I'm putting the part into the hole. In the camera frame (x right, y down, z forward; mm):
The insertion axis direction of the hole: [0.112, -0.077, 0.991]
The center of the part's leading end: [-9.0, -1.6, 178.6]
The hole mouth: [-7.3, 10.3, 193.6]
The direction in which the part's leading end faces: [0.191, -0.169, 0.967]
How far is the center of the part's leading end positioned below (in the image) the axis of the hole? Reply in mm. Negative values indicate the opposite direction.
-13.0
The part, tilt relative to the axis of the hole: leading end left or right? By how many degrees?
5° right
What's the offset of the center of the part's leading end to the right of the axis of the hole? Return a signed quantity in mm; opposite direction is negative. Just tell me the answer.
-0.1
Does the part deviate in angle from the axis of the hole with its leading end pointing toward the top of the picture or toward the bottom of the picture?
up
